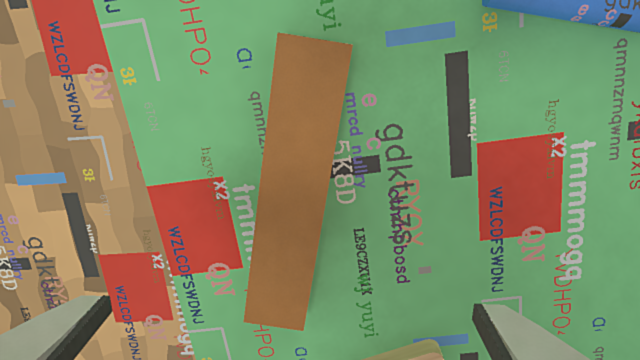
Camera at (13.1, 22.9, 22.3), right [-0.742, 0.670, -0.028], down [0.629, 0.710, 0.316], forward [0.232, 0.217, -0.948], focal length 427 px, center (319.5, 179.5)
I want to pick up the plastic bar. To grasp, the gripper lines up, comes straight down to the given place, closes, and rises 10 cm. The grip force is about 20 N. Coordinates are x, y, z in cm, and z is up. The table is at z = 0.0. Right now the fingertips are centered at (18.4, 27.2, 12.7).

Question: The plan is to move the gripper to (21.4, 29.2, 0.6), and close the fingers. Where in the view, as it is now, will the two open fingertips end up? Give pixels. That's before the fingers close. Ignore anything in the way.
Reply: (211, 228) and (381, 231)

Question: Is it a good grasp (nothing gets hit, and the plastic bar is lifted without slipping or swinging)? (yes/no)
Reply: yes

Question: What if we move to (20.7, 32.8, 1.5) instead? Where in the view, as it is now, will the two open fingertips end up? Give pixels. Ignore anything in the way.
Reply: (262, 273) and (434, 277)
